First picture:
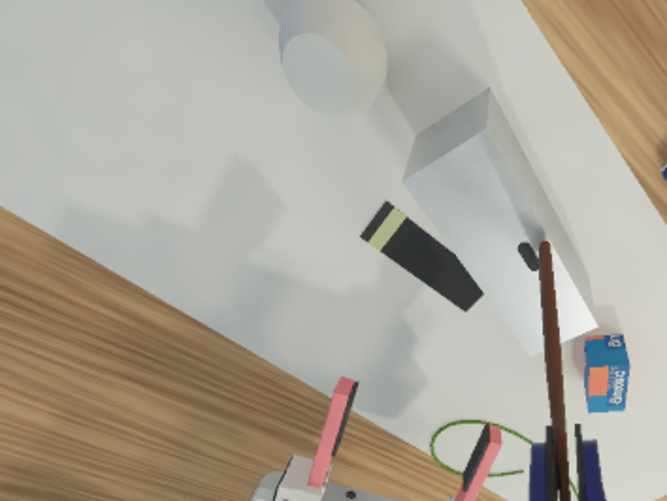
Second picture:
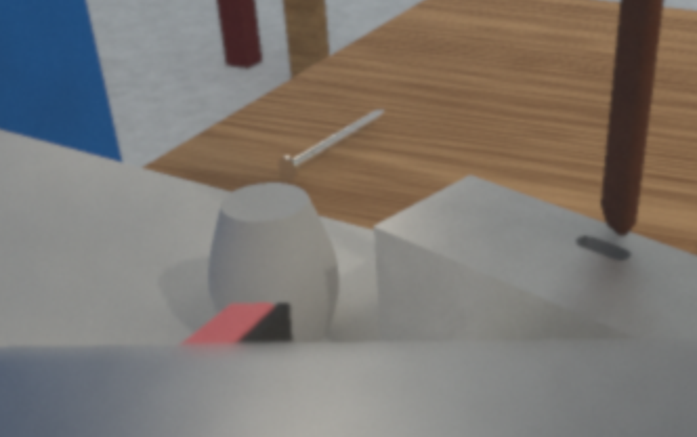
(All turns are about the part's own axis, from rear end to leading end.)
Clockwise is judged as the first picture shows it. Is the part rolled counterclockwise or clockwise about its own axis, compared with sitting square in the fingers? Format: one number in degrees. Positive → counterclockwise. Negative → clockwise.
-8
